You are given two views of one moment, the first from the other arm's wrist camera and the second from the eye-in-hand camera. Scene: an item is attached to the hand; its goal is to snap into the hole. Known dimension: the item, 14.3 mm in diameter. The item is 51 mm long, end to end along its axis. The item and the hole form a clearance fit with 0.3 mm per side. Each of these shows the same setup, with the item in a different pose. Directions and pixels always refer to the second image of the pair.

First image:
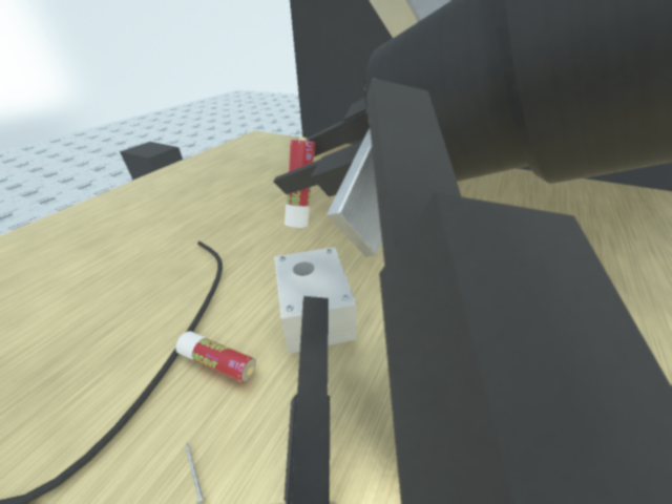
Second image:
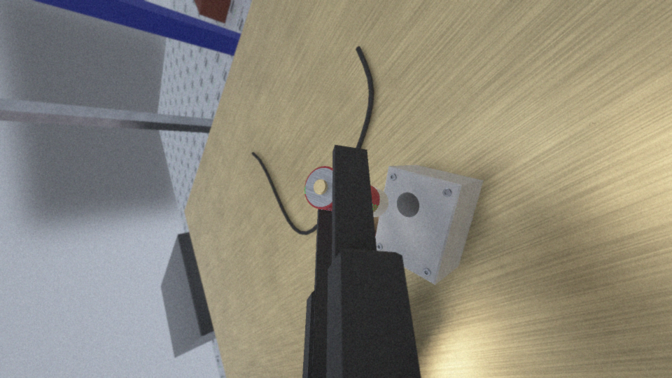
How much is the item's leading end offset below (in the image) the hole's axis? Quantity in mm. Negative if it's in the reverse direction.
-5.0

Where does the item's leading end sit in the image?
(374,202)

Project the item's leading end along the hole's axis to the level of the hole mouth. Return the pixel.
(408,195)

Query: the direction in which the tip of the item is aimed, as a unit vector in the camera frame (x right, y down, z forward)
[0.48, 0.15, 0.86]

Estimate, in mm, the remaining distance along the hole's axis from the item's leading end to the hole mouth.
31.7 mm

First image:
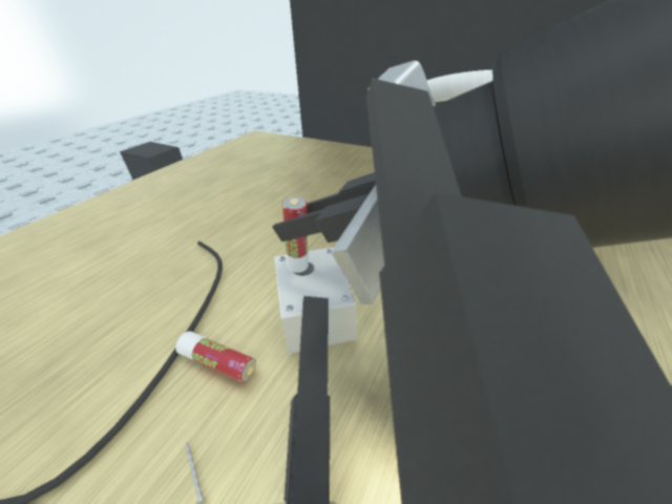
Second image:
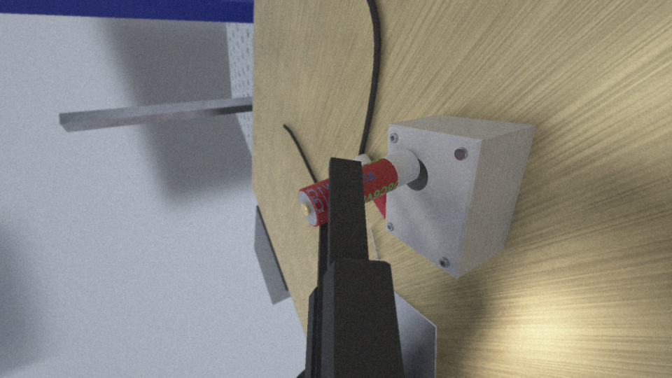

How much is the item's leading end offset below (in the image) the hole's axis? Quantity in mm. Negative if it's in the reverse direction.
-4.6

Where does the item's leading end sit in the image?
(407,165)

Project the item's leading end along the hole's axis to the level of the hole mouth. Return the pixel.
(408,164)

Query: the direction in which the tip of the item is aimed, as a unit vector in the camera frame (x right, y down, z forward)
[0.82, -0.34, 0.45]

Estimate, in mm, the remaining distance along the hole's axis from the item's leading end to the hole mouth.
0.8 mm

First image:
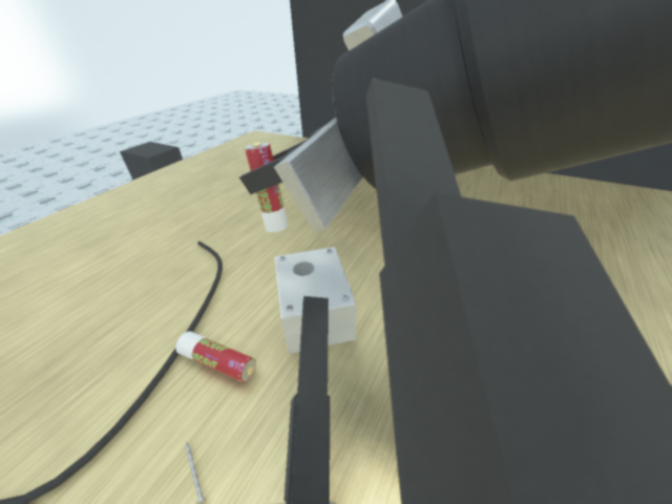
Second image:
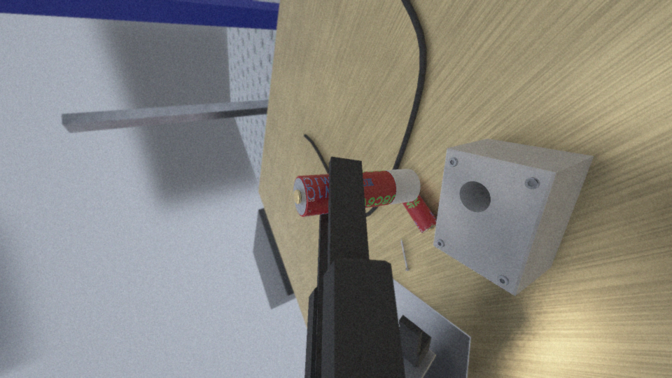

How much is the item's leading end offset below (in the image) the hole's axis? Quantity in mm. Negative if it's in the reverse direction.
-14.6

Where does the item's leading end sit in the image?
(408,185)

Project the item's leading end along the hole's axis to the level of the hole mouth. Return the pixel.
(452,171)

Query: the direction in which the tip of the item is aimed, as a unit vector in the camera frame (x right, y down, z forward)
[0.89, -0.08, 0.46]

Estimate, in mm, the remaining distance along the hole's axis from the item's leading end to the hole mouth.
29.9 mm

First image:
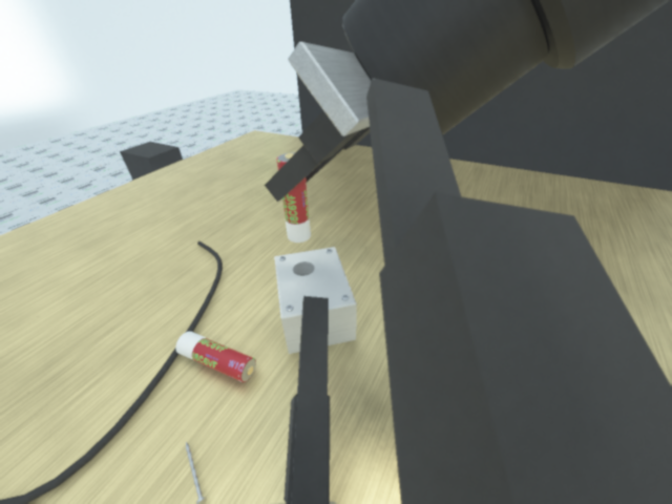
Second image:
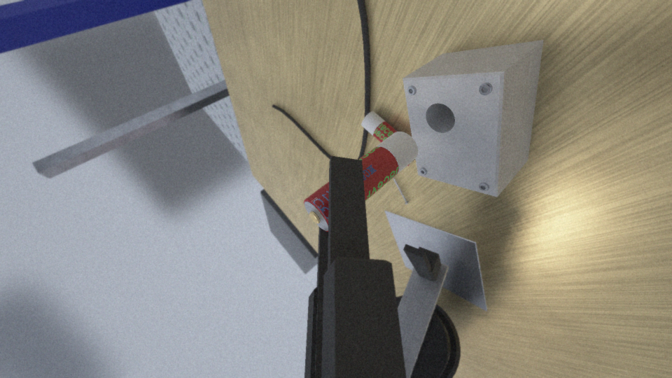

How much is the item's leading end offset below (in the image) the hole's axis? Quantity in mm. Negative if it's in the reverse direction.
-0.2

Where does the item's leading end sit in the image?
(404,146)

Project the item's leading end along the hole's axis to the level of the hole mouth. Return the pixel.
(439,118)

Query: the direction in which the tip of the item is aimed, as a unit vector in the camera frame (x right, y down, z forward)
[0.73, -0.56, 0.40]

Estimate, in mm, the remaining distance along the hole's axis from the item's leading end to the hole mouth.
26.5 mm

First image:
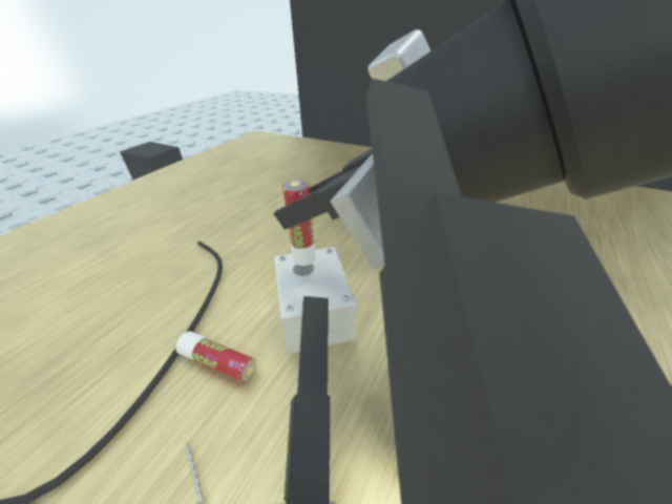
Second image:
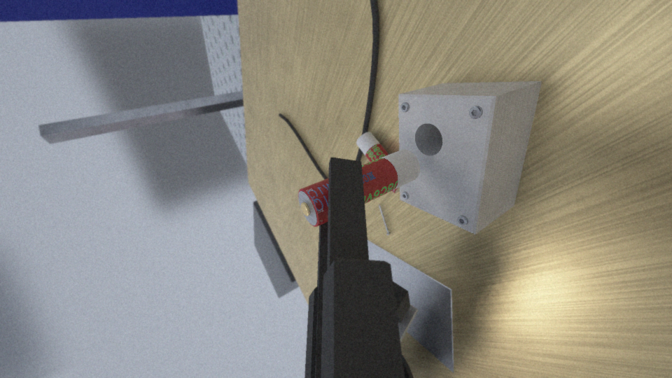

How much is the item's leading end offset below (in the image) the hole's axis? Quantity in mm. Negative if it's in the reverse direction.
+6.9

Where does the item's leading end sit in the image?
(407,165)

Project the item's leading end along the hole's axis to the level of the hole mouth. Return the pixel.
(428,155)

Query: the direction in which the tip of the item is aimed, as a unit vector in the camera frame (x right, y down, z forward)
[0.82, -0.34, 0.45]

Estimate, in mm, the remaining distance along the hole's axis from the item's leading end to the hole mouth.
14.3 mm
